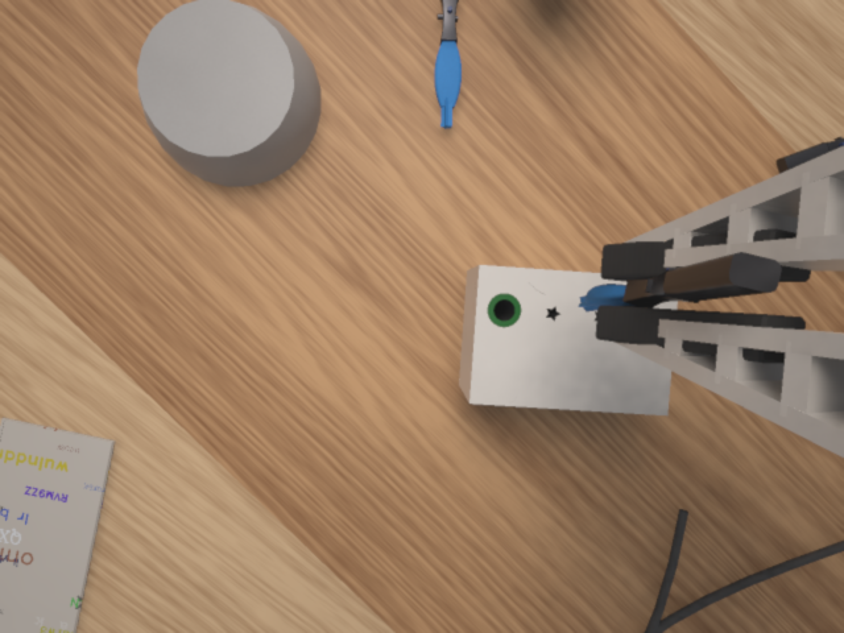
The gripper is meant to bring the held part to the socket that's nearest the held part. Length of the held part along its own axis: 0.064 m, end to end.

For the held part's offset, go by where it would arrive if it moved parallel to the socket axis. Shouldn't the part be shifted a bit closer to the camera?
Yes
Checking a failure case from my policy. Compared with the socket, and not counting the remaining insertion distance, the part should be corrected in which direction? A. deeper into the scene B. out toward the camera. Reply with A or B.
B
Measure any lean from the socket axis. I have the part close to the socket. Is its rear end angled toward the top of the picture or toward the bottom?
Top
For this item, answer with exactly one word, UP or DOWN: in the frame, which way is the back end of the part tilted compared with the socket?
UP
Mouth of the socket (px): [552, 313]
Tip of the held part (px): [584, 303]
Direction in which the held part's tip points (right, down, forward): [-0.03, 0.04, 1.00]
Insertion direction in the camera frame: [-0.03, -0.04, 1.00]
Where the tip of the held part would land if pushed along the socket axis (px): [557, 302]
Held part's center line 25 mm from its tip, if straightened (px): [626, 304]
